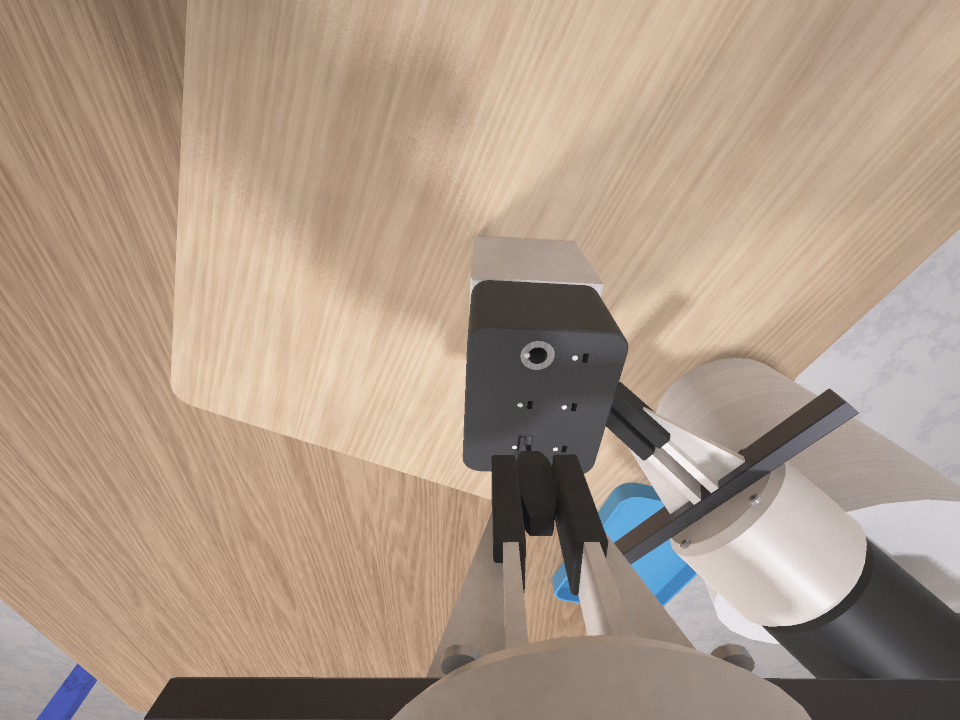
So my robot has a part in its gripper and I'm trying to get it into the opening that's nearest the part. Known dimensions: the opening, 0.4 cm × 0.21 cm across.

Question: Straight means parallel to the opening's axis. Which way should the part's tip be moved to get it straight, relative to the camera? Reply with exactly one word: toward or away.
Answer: toward

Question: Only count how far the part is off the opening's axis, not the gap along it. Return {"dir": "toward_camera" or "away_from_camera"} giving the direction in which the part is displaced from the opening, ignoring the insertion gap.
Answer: {"dir": "toward_camera"}

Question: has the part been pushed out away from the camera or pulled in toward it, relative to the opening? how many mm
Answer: pulled in toward the camera, 2.2 mm

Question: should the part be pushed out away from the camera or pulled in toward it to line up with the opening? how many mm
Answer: pushed out away from the camera, 2.2 mm

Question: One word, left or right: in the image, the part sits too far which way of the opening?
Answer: left

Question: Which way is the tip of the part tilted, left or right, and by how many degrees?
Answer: Left, 2 degrees
